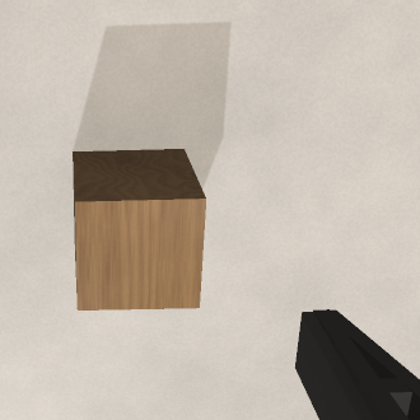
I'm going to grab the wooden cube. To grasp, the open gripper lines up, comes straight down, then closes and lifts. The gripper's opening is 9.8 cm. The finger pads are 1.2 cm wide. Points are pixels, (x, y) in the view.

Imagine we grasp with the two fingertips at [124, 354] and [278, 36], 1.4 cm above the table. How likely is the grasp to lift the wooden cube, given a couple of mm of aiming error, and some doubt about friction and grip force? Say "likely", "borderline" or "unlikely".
borderline
